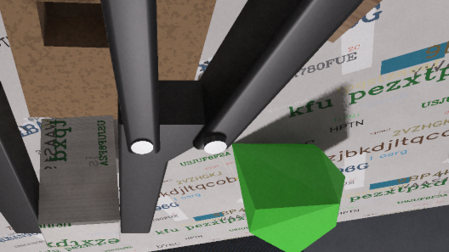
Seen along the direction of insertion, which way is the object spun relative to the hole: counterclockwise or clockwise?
It's spun counterclockwise.
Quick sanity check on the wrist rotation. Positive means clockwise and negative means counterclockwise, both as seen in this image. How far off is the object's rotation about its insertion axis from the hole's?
-2°
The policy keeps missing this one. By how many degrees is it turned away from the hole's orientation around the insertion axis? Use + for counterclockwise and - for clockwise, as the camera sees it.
2°
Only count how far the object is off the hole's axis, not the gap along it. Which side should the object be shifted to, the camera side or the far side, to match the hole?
The camera side, 6.6 mm.
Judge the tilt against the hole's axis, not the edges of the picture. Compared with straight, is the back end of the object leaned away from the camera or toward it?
Toward the camera
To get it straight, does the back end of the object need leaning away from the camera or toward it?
Away from the camera
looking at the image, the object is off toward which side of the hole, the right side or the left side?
the right side
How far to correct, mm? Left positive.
2.5 mm
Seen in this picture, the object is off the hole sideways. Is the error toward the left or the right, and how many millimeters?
Toward the right, 2.5 mm
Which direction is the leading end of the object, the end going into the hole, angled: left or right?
left
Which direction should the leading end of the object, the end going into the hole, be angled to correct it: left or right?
right
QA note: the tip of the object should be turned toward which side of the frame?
Right
